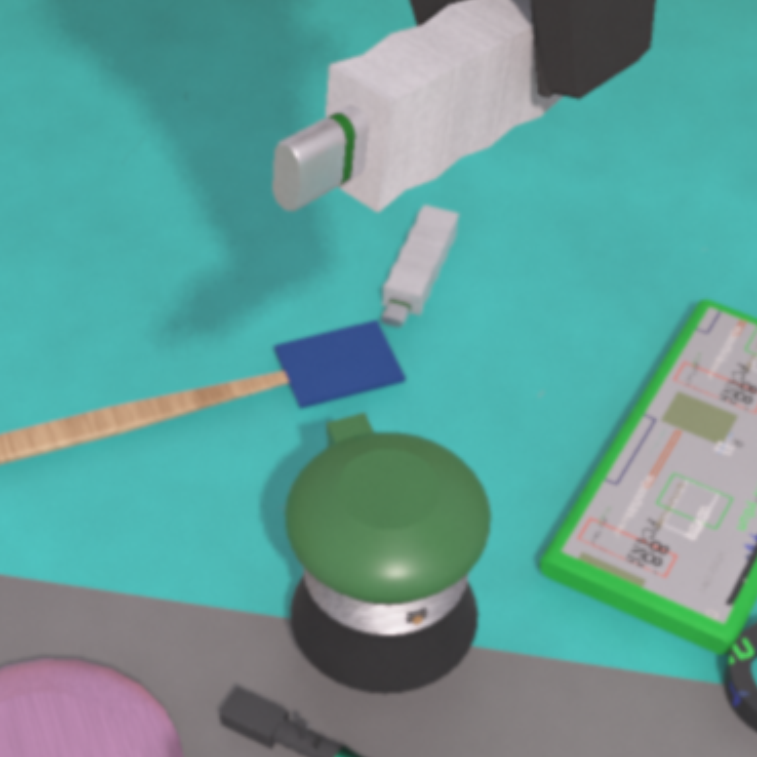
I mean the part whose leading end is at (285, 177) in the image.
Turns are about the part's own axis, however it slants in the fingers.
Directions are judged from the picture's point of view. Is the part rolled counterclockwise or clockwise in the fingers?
clockwise
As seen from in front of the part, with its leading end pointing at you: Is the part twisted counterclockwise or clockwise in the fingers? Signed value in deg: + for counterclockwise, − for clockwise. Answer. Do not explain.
-17
